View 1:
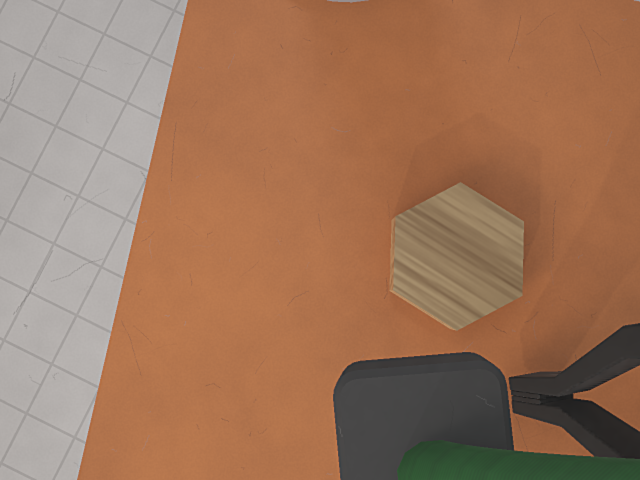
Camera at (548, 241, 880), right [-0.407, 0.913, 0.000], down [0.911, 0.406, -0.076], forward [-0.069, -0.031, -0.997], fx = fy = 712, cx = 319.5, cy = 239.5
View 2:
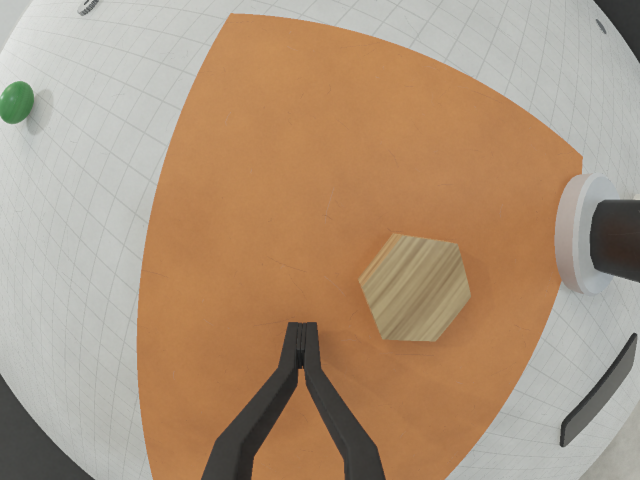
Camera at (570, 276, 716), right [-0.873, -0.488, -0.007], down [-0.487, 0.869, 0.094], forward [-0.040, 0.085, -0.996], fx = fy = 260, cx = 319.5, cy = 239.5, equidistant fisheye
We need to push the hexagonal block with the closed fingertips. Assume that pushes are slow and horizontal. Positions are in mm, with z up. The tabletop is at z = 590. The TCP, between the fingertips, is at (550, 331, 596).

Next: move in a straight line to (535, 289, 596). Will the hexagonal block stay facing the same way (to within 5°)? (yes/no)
no
